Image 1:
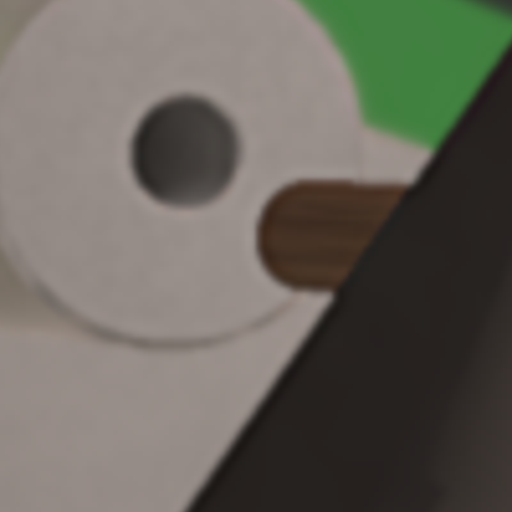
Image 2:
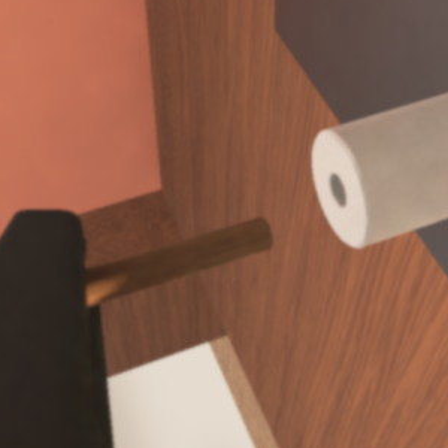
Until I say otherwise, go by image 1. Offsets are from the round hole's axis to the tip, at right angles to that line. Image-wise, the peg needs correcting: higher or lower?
Higher
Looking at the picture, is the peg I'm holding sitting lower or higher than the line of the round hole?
lower
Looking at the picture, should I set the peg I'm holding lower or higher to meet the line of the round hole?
higher
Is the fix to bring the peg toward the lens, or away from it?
Away from the lens, 1 mm.
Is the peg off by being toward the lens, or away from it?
Toward the lens, 1 mm.
